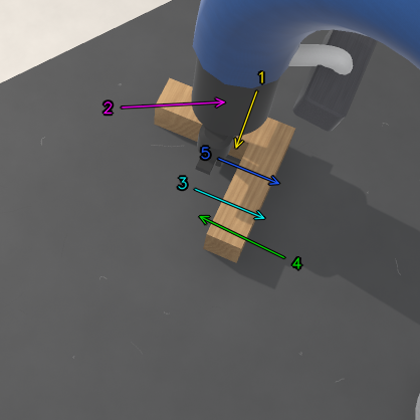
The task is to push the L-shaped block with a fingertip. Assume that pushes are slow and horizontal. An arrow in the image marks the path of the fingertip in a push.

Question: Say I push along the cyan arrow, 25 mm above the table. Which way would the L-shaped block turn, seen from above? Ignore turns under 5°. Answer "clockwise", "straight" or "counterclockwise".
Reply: counterclockwise
